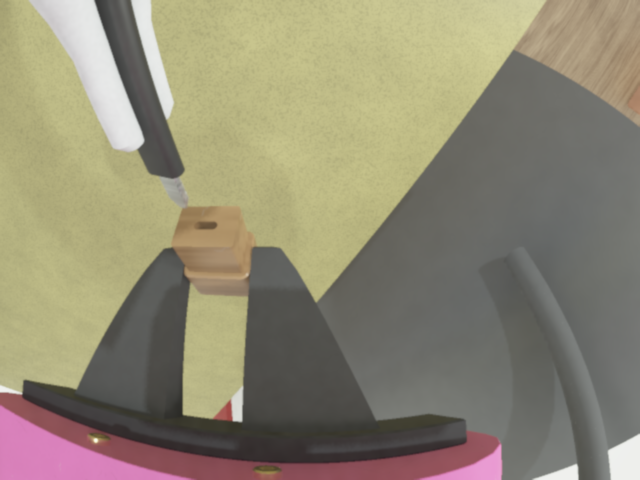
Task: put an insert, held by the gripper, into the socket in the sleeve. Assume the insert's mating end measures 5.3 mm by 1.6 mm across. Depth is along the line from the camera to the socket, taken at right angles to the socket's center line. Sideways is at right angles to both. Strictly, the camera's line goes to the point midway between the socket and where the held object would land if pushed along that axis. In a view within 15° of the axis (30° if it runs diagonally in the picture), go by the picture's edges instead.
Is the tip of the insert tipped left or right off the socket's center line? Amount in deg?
0.0°

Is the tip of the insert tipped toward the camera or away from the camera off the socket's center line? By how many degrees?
0.0°

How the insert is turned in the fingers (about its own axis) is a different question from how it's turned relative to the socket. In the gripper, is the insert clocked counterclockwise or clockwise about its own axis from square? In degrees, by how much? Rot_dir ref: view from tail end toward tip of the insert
0.0°

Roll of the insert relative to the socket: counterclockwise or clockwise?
Clockwise

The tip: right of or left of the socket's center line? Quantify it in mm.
2.7 mm left

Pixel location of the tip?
[183, 206]

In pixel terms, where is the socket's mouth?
[205, 225]

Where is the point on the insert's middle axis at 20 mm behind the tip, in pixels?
[150, 134]

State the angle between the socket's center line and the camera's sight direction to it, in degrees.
41.6

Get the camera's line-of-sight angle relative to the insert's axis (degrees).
46.6

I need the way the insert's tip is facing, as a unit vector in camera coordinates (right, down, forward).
[-0.02, 0.56, 0.83]

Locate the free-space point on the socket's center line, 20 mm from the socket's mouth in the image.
[177, 161]

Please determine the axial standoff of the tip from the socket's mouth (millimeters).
6.9

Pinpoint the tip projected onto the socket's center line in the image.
[196, 206]

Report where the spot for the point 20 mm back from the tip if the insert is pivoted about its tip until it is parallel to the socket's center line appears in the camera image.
[150, 134]

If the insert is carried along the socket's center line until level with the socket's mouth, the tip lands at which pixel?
[192, 225]

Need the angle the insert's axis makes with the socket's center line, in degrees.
0.0
